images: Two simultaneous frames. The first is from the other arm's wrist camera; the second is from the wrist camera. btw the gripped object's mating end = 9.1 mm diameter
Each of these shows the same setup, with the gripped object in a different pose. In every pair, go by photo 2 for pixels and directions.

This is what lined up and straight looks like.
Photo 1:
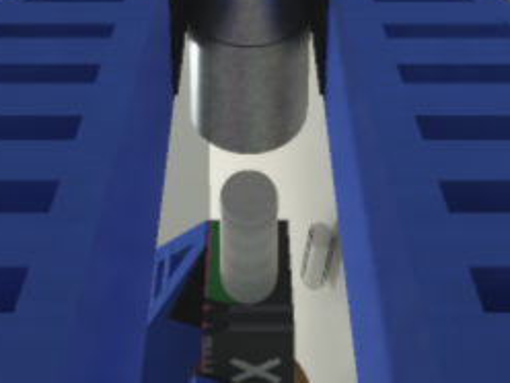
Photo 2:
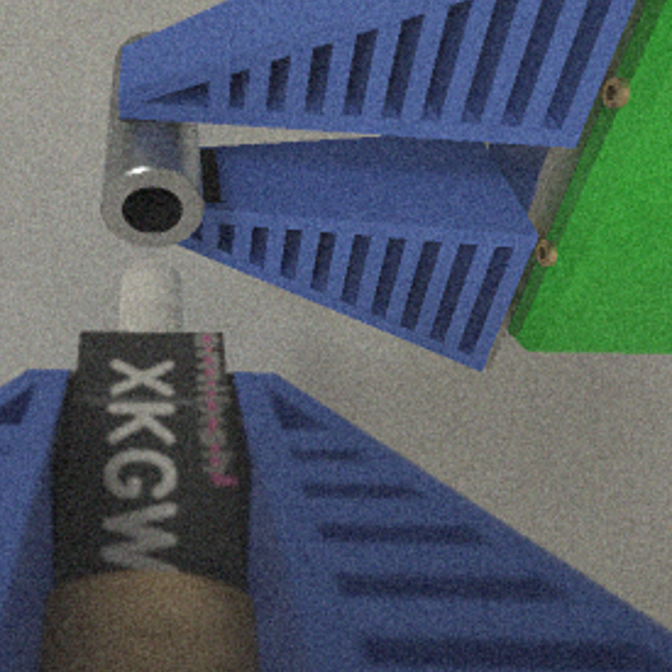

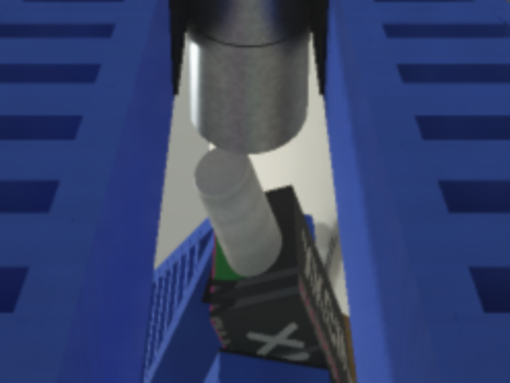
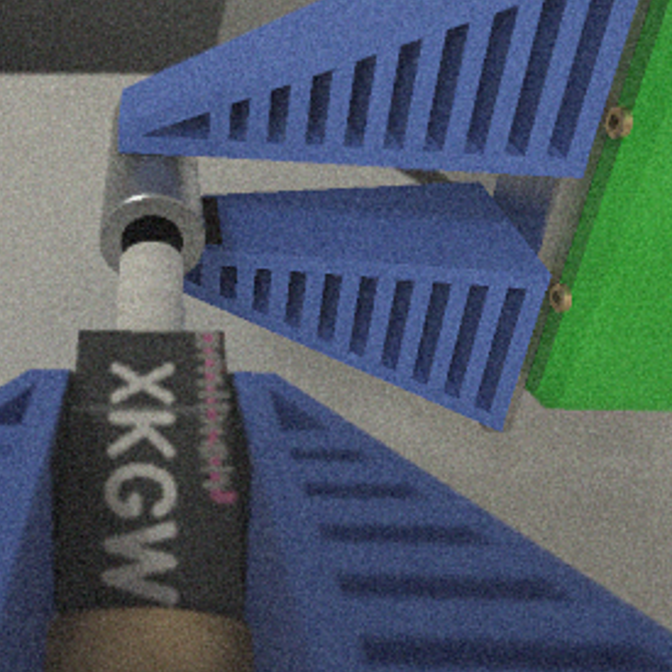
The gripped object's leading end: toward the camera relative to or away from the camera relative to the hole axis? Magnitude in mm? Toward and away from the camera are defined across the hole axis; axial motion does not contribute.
4.2 mm toward

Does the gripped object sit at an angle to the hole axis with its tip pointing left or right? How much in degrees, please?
0°

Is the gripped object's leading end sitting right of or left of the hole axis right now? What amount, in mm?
0.0 mm

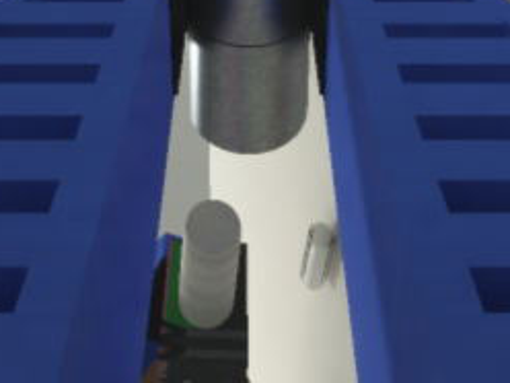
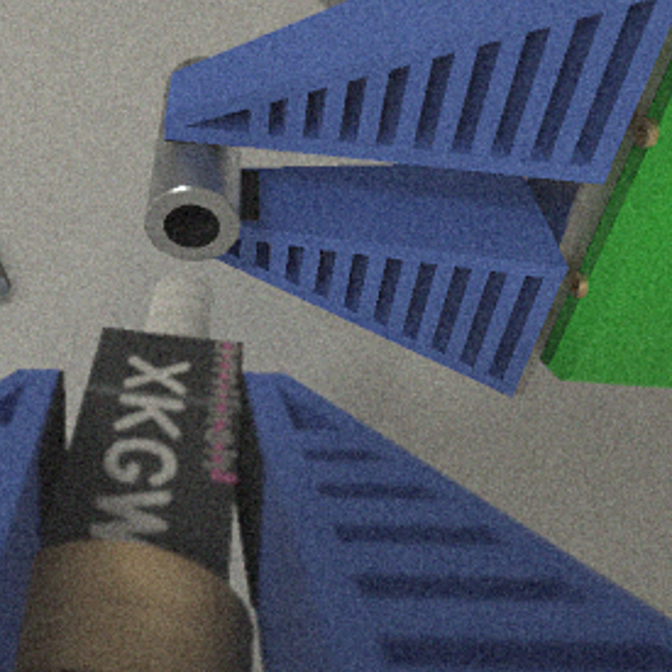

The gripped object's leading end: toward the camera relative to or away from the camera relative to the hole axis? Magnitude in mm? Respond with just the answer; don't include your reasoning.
5.6 mm toward

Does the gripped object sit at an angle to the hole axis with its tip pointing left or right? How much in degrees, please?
3° right

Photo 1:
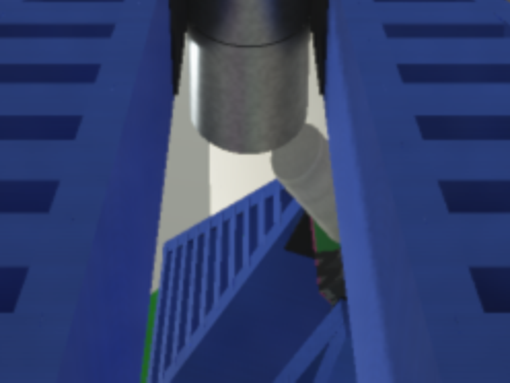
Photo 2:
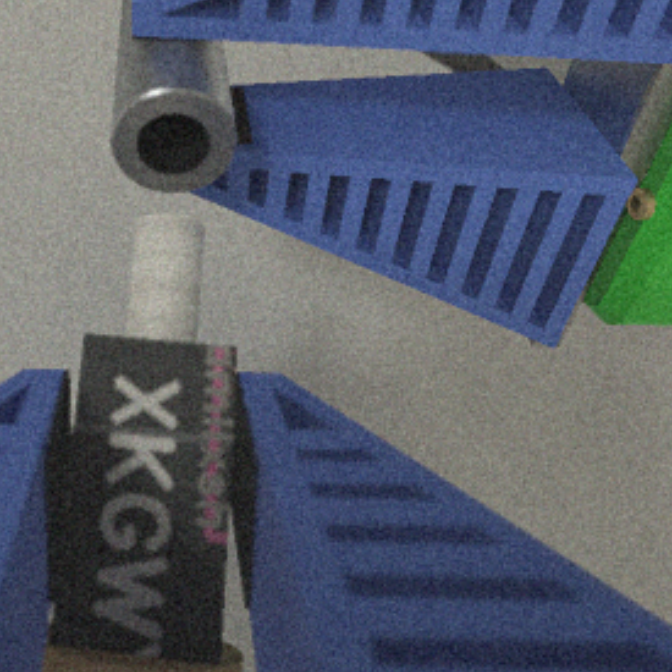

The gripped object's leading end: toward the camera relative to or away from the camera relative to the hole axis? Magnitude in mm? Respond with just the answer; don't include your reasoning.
6.9 mm away

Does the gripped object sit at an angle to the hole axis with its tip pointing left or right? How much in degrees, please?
6° right

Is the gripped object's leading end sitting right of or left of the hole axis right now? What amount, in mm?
0.6 mm left
